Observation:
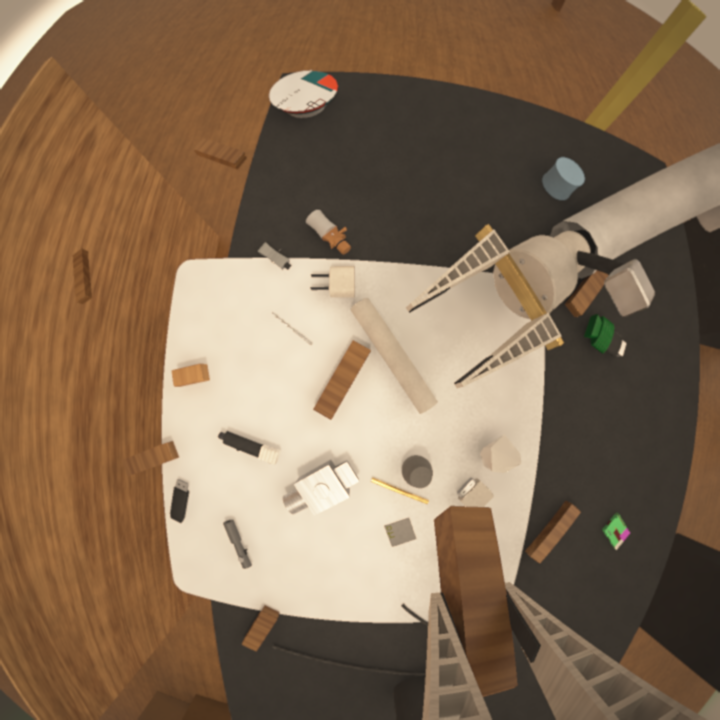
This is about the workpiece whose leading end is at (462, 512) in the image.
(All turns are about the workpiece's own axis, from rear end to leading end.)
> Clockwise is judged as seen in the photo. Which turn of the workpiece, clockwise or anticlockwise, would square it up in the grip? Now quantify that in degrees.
Anticlockwise, 17°

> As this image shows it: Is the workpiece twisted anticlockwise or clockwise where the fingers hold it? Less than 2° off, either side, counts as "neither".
Clockwise
